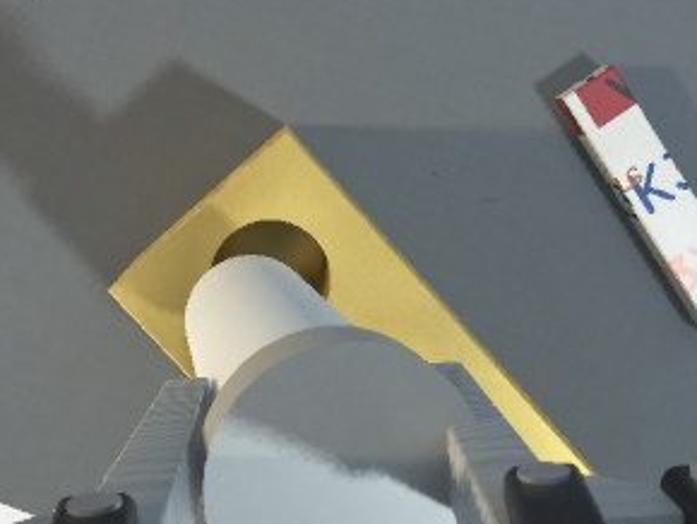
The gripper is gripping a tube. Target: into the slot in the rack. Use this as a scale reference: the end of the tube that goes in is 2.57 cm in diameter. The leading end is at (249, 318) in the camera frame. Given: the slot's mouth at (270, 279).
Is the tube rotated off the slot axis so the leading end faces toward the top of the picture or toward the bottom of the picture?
Down
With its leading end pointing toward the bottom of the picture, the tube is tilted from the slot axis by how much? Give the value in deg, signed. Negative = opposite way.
1.5
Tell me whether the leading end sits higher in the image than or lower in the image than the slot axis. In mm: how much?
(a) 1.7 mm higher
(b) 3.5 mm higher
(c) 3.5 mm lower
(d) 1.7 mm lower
c
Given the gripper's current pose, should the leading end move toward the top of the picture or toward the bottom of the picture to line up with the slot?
Up
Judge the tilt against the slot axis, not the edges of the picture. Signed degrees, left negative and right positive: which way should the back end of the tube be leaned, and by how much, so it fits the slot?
-7.3°
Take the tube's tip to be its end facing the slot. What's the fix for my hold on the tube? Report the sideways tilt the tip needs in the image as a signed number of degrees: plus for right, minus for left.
7.3°
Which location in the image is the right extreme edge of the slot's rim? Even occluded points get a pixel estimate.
(330, 279)
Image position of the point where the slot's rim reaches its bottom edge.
(271, 339)
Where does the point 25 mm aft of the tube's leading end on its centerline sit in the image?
(263, 341)
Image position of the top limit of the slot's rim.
(269, 219)
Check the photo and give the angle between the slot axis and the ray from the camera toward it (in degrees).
9.2°
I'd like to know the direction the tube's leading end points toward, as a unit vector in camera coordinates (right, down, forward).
[-0.20, -0.08, 0.98]
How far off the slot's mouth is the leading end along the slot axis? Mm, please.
Unclear from nearly end-on: roughly 21 to 47 mm. A look from the side would settle it.
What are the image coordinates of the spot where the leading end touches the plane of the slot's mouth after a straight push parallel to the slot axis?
(253, 295)
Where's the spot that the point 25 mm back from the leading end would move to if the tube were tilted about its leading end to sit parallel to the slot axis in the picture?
(245, 345)
